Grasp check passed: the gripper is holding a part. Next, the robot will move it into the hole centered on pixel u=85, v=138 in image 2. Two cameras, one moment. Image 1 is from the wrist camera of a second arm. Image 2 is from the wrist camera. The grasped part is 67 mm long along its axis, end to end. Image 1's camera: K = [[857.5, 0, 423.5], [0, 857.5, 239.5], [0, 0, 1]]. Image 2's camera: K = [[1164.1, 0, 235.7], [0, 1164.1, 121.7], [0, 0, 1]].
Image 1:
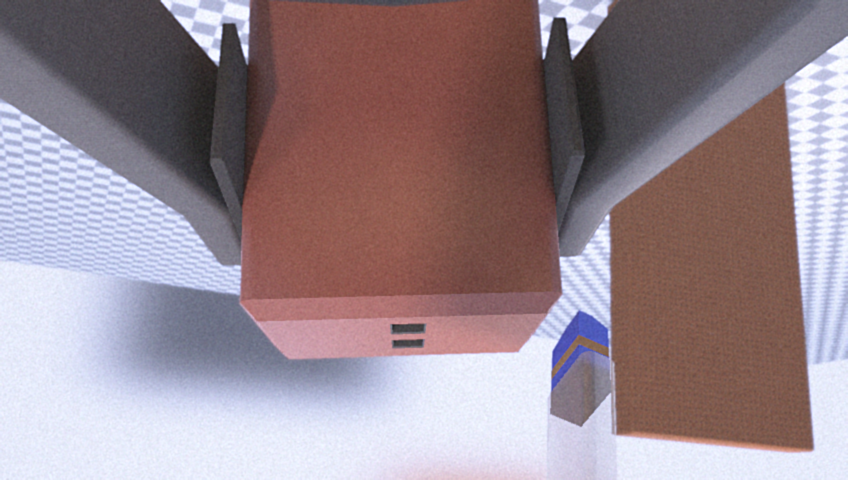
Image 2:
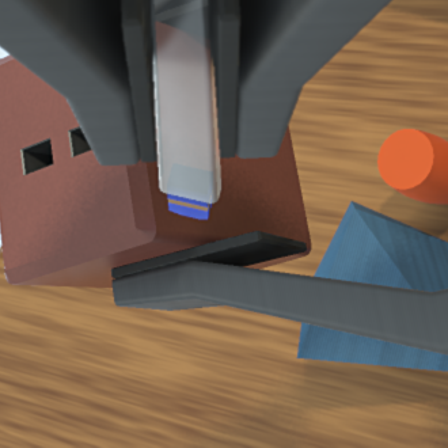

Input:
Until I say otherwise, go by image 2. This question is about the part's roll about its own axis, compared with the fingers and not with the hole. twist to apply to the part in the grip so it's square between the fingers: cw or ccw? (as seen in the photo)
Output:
ccw

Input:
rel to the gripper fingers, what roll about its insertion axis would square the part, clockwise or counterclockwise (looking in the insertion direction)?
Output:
counterclockwise

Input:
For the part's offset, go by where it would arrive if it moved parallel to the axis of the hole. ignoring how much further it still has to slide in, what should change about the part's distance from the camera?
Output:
make it farther

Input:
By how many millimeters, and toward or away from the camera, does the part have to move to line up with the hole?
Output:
28.0 mm away from the camera.

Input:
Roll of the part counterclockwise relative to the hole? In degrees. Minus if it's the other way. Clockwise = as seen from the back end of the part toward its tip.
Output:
-20.2

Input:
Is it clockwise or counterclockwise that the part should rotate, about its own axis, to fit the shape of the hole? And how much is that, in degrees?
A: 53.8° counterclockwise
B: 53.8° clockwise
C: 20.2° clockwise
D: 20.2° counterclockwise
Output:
D

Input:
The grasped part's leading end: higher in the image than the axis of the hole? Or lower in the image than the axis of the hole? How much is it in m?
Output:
lower, 0.0092 m

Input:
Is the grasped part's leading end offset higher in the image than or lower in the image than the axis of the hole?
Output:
lower

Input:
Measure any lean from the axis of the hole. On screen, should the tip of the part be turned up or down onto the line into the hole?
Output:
up

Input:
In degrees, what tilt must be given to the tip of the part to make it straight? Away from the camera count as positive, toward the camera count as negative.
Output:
-31.4°

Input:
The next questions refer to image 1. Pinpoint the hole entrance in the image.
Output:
[408, 329]

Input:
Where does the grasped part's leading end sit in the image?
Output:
[579, 320]

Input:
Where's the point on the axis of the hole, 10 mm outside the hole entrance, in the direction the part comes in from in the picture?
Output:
[410, 401]

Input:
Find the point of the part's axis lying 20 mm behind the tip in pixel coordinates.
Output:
[580, 457]

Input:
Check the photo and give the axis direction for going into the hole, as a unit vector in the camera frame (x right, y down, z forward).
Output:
[-0.03, -0.96, 0.29]

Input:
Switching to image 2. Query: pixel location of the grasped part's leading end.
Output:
[191, 212]

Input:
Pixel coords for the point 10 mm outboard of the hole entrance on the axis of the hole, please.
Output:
[45, 130]

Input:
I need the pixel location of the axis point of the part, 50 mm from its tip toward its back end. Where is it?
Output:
[183, 49]

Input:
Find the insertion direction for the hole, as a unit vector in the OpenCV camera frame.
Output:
[0.56, 0.14, 0.82]

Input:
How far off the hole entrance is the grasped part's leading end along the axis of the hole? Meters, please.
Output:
0.0039 m

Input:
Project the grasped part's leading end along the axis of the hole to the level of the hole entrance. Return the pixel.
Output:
[206, 214]

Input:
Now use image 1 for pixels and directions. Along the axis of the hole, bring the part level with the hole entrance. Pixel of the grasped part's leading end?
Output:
[576, 286]

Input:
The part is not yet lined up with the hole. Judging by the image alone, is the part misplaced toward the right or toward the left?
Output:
Toward the right

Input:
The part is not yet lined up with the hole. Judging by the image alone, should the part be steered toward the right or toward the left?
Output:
Toward the left
